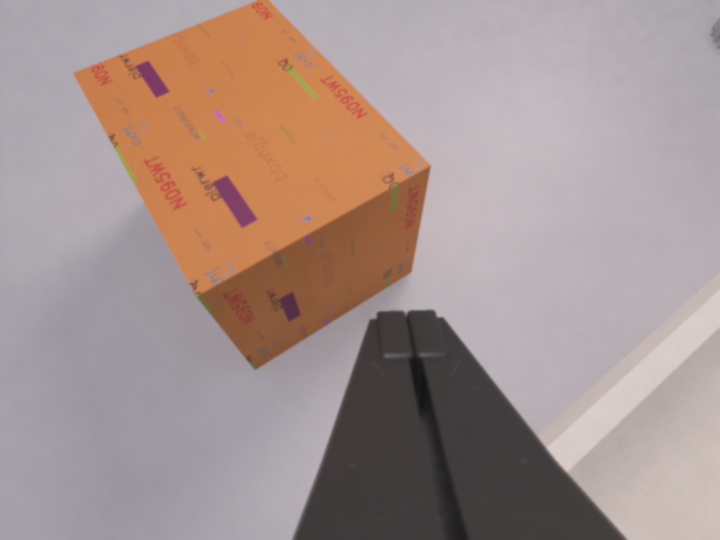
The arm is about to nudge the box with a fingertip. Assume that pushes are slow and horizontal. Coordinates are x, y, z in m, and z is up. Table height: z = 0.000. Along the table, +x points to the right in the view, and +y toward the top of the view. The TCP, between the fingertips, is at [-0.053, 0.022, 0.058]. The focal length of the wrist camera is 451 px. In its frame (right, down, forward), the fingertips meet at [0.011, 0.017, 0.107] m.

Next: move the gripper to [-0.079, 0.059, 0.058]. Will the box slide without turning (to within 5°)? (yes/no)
yes
